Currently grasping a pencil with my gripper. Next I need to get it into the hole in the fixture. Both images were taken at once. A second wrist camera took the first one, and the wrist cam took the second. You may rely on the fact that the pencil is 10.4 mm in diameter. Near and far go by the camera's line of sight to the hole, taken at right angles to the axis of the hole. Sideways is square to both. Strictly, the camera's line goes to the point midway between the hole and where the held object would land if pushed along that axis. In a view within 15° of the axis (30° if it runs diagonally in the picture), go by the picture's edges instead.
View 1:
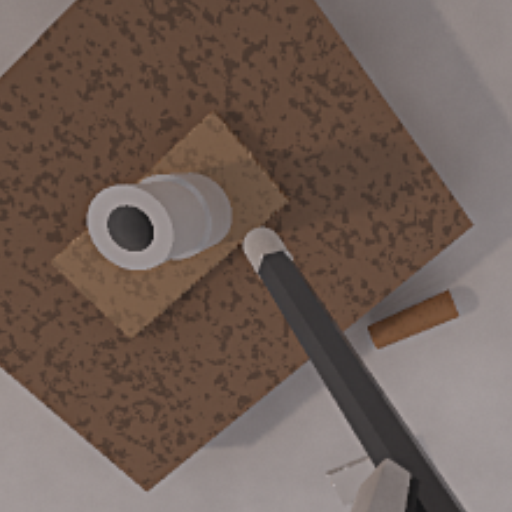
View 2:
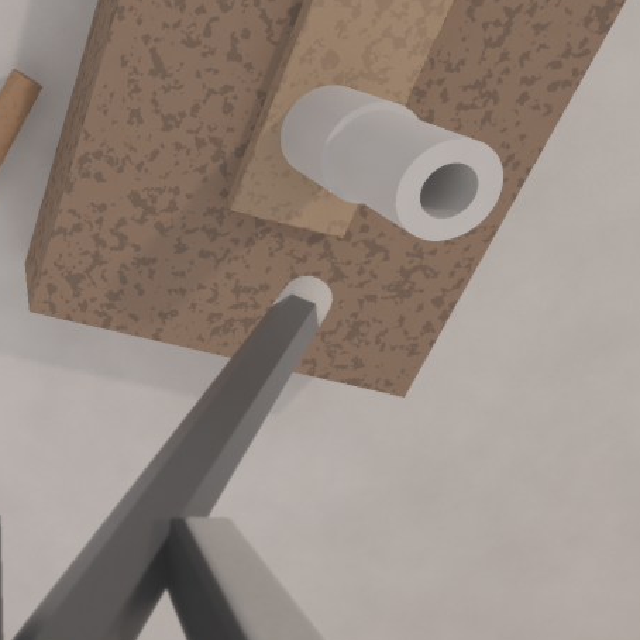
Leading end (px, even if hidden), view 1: (260, 243)
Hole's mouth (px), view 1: (130, 228)
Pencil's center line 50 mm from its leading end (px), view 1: (322, 339)
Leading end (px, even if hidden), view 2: (308, 297)
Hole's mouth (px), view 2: (449, 191)
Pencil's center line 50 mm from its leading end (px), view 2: (250, 381)
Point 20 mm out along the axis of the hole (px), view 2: (500, 216)
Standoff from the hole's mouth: 11 mm
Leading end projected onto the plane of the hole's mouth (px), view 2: (291, 280)
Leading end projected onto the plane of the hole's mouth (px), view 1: (266, 239)
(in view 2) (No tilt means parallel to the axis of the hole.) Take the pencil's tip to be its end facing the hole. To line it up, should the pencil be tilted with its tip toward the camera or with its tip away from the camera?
Tilt it 27° with its tip toward the camera.
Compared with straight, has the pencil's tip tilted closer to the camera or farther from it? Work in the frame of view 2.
Farther from the camera.
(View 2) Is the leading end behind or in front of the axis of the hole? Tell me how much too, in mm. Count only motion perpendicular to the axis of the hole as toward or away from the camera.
In front, 15 mm
